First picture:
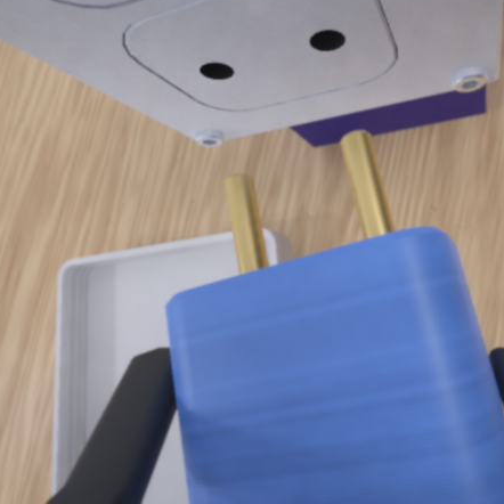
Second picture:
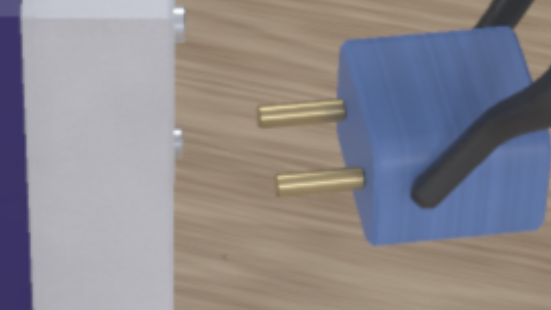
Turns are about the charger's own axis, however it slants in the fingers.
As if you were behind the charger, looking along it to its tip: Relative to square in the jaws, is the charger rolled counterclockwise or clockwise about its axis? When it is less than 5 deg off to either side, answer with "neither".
Counterclockwise
